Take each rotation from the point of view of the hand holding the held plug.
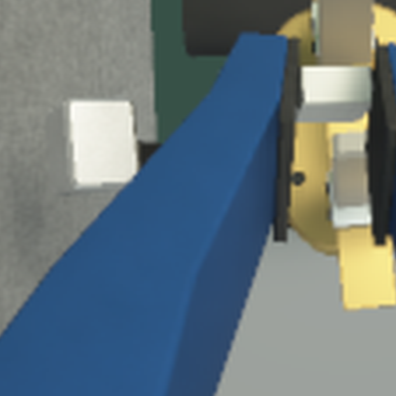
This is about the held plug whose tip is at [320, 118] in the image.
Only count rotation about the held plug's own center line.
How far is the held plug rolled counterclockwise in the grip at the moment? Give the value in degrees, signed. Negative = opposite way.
6
